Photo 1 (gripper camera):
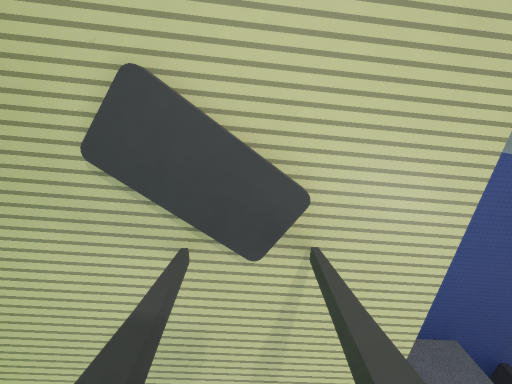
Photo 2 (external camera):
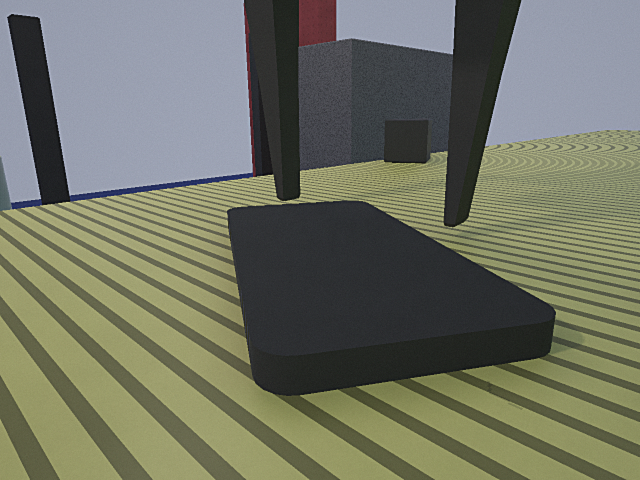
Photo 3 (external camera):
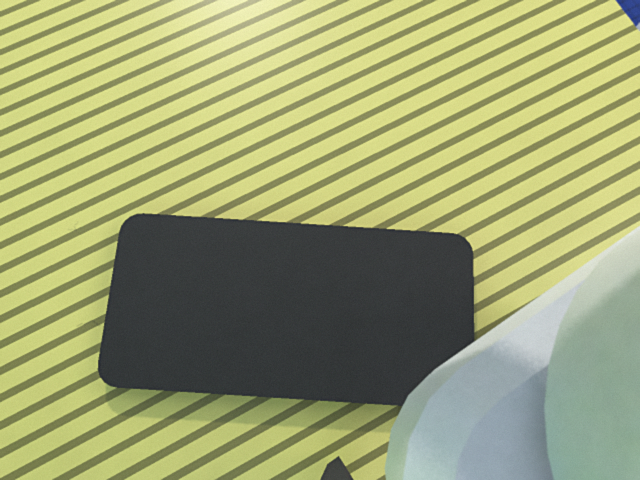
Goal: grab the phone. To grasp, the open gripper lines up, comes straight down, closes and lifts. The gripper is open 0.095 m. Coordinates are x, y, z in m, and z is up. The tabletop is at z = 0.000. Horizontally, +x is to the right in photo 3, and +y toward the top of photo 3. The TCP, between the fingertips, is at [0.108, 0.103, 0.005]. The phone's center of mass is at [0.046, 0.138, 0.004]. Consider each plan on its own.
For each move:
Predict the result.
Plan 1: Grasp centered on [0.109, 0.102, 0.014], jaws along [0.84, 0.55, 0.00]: The fingers miss it, and close on air.
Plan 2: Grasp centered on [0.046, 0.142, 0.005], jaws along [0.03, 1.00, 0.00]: It's held firmly, and lifts cleanly.
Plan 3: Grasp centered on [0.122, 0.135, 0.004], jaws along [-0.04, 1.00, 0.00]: A finger catches its edge, and pushes it aside.
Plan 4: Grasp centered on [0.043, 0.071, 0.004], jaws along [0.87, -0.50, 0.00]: The fingers miss it, and close on air.
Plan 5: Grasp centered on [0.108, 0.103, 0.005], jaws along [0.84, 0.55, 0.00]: It slips out as the fingers close.
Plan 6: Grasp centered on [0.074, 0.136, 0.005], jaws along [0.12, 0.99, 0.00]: It's held firmly, and lifts cleanly.
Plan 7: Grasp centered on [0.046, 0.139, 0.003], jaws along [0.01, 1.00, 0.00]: It's held firmly, and lifts cleanly.
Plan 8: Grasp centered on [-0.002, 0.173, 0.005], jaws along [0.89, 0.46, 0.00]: It slips out as the fingers close.
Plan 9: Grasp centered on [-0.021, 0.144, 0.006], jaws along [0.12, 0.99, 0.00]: It's held firmly, and lifts cleanly.
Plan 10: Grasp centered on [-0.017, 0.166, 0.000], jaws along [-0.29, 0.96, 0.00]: A finger hits the phone on the way in.
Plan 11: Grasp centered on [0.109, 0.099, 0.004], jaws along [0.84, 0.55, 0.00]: It slips out as the fingers close.
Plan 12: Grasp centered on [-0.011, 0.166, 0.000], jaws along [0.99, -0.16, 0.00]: A finger hits the phone on the way in.
